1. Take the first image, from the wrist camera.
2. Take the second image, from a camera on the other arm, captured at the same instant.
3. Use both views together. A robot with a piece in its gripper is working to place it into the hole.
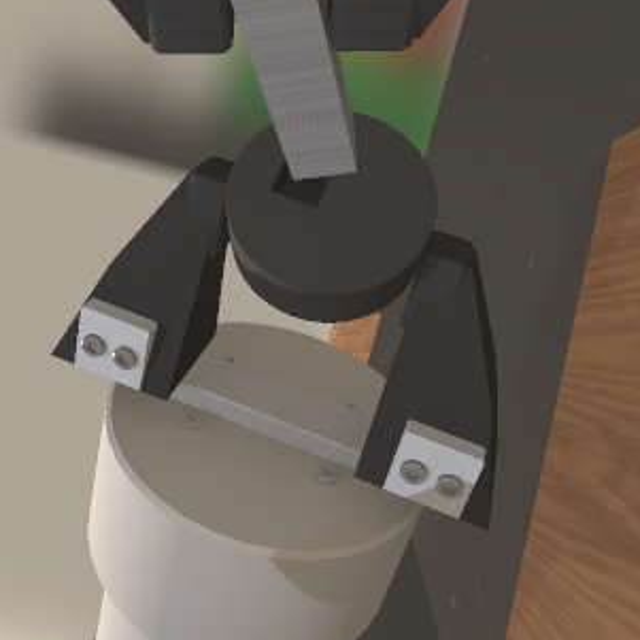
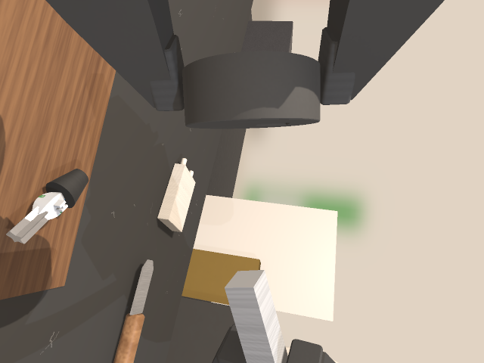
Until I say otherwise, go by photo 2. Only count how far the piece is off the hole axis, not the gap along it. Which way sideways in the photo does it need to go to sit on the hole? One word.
right
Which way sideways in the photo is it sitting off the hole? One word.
left
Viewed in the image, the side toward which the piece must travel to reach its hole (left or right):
Right
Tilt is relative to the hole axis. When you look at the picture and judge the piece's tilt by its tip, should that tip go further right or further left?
The tip should go further right.
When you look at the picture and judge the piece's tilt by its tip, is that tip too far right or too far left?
The tip is too far left.
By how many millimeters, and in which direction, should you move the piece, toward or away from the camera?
19.4 mm away from the camera
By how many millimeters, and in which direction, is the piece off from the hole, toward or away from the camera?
19.4 mm toward the camera
